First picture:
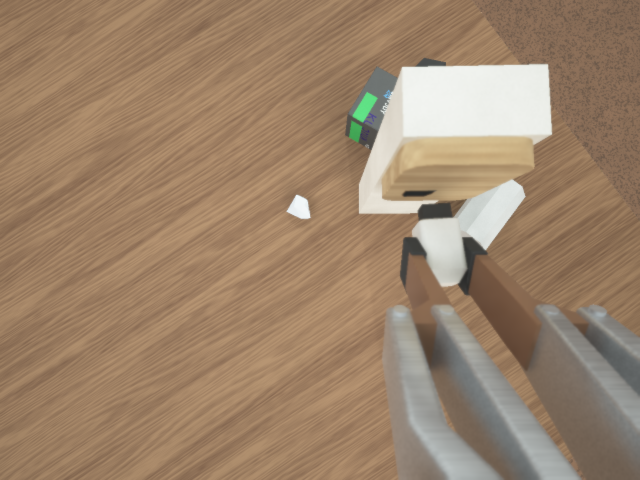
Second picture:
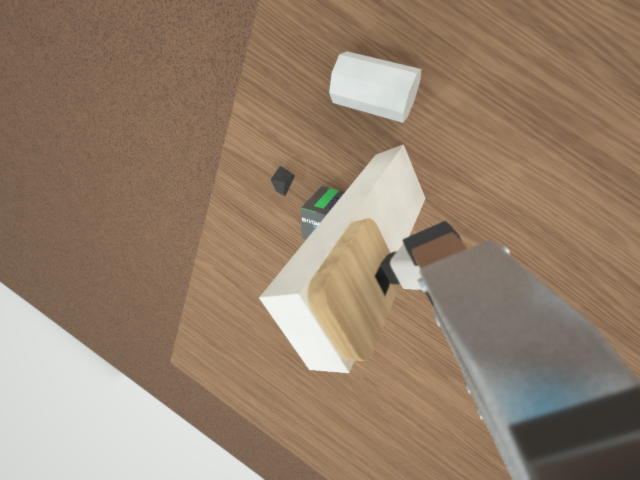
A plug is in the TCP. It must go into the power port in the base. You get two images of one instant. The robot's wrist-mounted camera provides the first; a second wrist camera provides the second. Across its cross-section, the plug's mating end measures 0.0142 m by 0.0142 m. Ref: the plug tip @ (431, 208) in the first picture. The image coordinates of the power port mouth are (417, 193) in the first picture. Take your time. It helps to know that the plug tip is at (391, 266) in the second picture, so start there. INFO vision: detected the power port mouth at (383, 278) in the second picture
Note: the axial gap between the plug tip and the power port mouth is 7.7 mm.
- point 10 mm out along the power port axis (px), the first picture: (417, 212)
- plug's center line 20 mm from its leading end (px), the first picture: (437, 245)
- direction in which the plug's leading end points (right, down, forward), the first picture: [-0.05, -0.96, 0.28]
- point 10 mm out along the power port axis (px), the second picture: (399, 276)
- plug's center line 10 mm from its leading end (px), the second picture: (406, 265)
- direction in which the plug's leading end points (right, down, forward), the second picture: [-0.65, 0.09, 0.76]
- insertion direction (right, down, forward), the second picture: [-0.78, 0.17, 0.61]
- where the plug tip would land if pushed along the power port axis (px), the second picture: (378, 267)
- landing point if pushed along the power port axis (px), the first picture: (431, 193)

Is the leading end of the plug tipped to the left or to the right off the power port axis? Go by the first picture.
left

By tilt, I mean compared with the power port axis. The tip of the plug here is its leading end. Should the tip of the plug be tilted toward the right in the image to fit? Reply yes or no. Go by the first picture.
yes

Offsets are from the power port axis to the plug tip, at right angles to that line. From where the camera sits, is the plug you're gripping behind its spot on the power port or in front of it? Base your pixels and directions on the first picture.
Behind

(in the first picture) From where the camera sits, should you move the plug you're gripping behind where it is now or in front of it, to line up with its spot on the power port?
In front

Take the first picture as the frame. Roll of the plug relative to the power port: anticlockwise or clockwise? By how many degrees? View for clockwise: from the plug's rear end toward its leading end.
1° clockwise

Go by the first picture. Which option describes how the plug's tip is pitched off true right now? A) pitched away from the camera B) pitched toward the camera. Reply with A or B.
A

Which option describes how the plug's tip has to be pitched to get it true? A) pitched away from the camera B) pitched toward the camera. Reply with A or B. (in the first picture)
B

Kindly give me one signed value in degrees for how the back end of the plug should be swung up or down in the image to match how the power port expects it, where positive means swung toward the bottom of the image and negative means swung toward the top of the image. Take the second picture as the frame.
-5°

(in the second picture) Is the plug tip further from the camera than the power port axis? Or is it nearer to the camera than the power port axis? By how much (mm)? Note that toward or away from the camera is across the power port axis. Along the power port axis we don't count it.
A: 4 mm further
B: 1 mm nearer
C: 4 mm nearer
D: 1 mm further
C

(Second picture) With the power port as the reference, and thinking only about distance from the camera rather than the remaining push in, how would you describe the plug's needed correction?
Further from the camera
